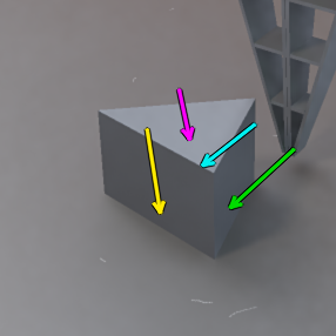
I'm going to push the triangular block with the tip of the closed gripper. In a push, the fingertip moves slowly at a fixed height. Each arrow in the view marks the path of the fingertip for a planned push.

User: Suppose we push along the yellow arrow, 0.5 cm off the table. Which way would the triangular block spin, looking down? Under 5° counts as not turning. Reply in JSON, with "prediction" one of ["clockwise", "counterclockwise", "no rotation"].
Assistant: {"prediction": "counterclockwise"}

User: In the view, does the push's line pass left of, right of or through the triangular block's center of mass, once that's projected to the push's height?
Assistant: Left of it

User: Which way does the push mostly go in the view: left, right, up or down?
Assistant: down

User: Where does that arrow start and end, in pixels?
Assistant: From (147, 129) to (160, 212)
